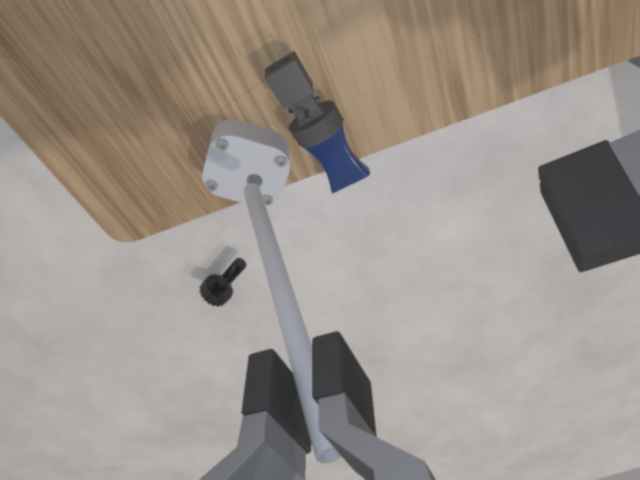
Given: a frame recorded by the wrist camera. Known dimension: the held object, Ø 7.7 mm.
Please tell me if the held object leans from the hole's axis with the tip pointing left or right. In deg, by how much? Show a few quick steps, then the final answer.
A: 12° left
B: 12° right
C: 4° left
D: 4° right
Tip at (251, 190)
50 mm back along its center line: (273, 262)
If it were straight, that would be at (244, 267)
The difference has a component of 28.1 px right
At about 2.8 px/mm, that's 28.1 / 2.8 = 10.0 mm
Its tail end leans asin(10.0 / 50) = 12° that way, so its tip points left
Answer: A
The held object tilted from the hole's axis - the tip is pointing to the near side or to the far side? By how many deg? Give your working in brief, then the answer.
Tip at (251, 190)
50 mm back along its center line: (273, 262)
If it were straight, that would be at (244, 267)
The difference has a component of 5.8 px to the near side
At about 2.05 px/mm, that's 5.8 / 2.05 = 2.8 mm
Its tail end leans asin(2.8 / 50) = 3° that way, so its tip points to the far side
Answer: Far side, 3°
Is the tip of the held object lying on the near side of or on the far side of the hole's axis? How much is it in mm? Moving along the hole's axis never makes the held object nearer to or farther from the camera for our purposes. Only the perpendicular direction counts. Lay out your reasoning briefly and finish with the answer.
Tip at (251, 190), hole at (254, 181)
Gap along the axis ≈ 19.3 mm
Pushed straight in, it lands at (254, 168)
Its miss has a component of 12.7 px to the near side
Scale that way ≈ 1.79 px/mm
Offset = 12.7 / 1.79 = 7.1 mm
Answer: Near side, 7.1 mm
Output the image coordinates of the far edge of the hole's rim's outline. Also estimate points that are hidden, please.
(253, 188)
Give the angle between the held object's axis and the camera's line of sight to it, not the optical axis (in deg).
32°
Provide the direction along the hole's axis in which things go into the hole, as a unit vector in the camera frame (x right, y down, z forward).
[-0.06, -0.64, 0.77]
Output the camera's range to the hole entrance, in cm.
22.8 cm
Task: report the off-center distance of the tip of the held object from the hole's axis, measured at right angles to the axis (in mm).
7.1 mm
